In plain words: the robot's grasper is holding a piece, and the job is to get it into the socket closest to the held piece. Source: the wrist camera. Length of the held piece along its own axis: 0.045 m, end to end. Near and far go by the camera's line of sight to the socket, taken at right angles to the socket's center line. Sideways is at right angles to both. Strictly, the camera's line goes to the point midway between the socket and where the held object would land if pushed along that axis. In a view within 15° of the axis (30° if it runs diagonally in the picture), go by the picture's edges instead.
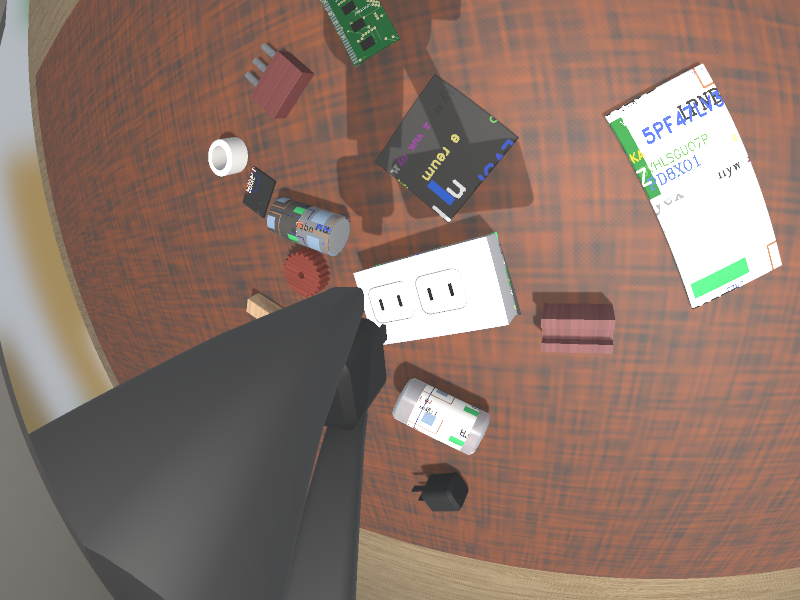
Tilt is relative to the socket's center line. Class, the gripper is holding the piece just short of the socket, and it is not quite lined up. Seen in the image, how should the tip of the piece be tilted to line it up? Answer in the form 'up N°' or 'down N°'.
down 10°

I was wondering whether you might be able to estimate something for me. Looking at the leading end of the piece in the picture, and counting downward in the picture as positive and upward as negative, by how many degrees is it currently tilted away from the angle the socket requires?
-10°

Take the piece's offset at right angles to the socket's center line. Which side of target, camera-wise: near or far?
Far.

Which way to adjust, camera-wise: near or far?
Near.

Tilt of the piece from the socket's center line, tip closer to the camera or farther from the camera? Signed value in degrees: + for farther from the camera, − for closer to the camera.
+3

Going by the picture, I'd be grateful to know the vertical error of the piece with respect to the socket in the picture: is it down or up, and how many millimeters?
Up, 1.0 mm

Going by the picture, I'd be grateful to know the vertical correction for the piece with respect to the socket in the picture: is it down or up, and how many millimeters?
Down, 1.0 mm

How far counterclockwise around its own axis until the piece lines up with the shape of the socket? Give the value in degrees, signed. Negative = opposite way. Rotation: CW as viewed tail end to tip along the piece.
+17

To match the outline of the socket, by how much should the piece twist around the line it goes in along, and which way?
Anticlockwise, 17°.
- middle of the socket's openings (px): [440, 291]
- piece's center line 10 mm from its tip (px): [359, 341]
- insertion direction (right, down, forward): [0.47, -0.24, 0.85]
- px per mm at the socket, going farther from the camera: 1.7
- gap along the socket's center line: 68.5 mm
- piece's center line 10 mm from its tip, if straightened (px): [355, 337]
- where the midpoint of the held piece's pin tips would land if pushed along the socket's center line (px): [437, 291]
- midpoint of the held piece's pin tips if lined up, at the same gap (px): [373, 330]
